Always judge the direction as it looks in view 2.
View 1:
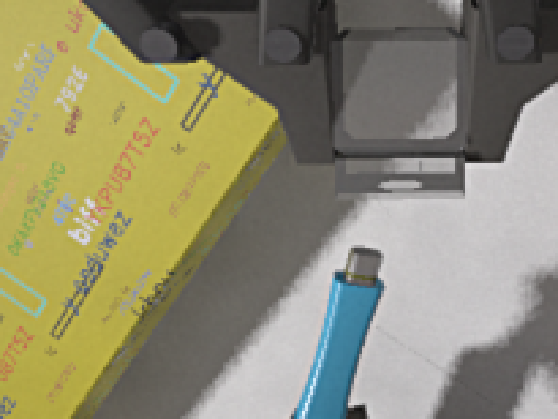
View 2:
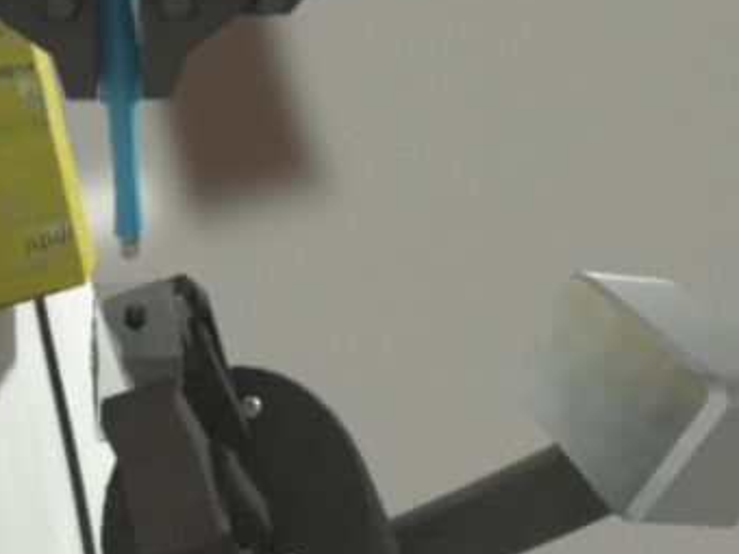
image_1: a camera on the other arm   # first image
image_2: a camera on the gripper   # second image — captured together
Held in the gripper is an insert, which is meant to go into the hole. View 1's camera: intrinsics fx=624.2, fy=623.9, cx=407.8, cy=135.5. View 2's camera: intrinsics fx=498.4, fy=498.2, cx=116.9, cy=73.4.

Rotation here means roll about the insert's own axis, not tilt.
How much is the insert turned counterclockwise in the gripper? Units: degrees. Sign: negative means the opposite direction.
-13
